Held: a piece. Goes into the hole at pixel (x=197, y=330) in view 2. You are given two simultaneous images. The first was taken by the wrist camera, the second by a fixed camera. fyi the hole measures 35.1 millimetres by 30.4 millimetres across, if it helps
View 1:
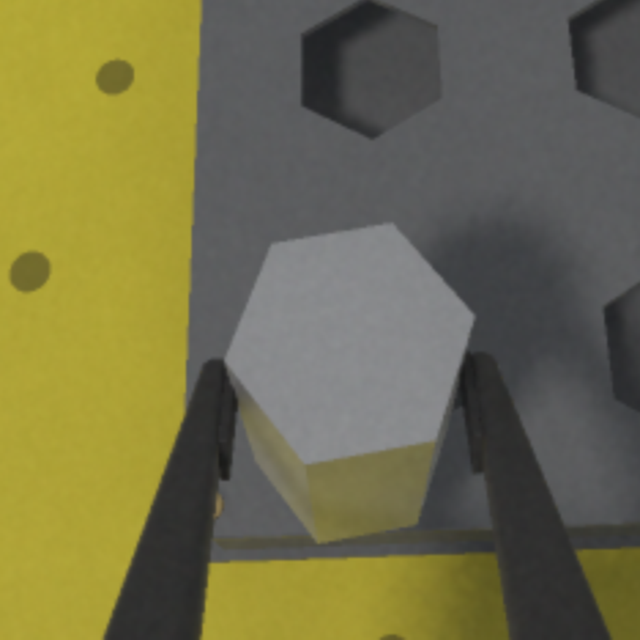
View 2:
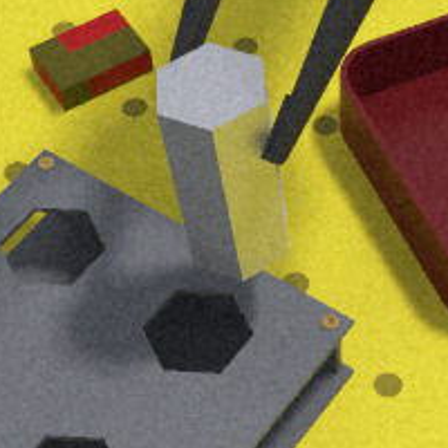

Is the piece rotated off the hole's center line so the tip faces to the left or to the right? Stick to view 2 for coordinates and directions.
Right
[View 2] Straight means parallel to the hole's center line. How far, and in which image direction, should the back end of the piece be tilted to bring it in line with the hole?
3° to the right
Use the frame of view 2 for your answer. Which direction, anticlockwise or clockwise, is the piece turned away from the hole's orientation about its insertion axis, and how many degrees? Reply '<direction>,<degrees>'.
clockwise,21
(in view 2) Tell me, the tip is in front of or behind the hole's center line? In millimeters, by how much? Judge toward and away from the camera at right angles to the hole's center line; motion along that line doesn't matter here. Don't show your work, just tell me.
Behind, 12.6 mm
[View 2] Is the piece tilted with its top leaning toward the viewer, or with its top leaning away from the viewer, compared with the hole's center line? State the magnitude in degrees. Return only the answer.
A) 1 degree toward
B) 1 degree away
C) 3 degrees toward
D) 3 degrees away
D
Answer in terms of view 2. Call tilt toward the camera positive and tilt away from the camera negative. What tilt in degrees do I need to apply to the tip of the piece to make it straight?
-3°
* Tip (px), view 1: (352, 443)
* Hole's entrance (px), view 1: (380, 362)
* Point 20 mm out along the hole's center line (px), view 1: (372, 332)
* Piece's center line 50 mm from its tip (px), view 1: (351, 364)
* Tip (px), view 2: (240, 238)
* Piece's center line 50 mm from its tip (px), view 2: (216, 119)
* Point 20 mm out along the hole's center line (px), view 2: (192, 293)
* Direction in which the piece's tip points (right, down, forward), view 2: [0.10, 0.57, 0.82]
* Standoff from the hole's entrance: 27.2 mm
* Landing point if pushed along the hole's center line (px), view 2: (246, 290)
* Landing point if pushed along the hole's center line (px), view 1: (364, 475)
